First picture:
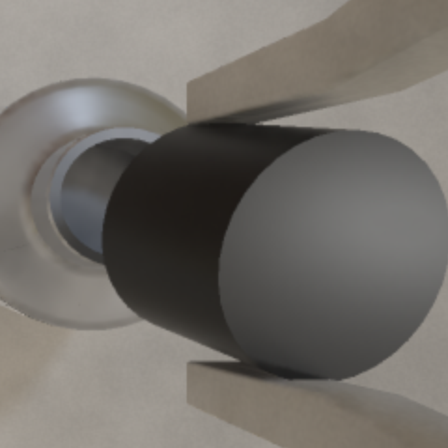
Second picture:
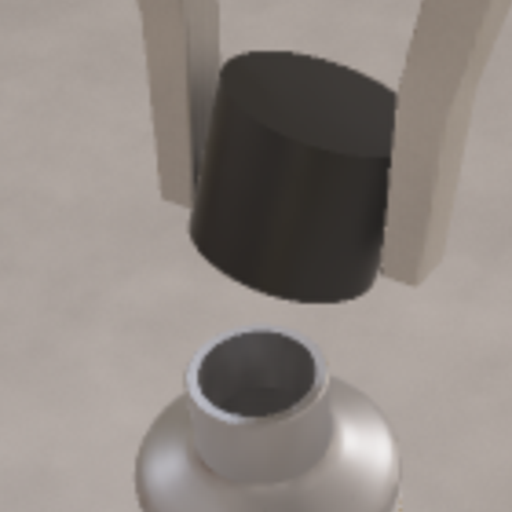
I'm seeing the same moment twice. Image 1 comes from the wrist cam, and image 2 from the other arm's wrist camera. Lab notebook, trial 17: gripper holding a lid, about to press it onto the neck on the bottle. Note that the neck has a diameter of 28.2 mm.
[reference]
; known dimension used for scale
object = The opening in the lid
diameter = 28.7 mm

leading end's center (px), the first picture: (198, 228)
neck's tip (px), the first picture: (123, 197)
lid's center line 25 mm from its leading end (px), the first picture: (329, 258)
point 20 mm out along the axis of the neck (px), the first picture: (157, 190)
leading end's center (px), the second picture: (283, 248)
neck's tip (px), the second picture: (256, 373)
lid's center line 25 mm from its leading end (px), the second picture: (322, 108)
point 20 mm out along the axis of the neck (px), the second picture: (247, 291)
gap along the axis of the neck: 29.6 mm
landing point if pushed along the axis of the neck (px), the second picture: (294, 373)
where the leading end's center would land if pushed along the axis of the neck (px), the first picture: (140, 231)
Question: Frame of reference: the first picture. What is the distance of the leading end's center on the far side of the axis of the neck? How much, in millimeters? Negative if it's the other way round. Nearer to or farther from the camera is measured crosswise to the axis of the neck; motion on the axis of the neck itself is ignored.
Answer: 2.3
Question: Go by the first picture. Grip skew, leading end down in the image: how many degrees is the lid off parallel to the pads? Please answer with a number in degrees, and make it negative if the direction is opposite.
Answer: -10.0
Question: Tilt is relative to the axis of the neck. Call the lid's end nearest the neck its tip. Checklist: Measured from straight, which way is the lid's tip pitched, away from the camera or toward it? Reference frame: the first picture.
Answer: The tip is pitched 16.7° toward the camera.
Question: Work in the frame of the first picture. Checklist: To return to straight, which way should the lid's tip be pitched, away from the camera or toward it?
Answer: The tip should be pitched 16.7° away from the camera.
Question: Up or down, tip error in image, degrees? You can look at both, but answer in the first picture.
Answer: Up 12.5°
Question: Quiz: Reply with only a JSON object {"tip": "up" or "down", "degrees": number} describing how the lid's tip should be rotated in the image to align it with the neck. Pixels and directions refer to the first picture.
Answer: {"tip": "down", "degrees": 12.5}
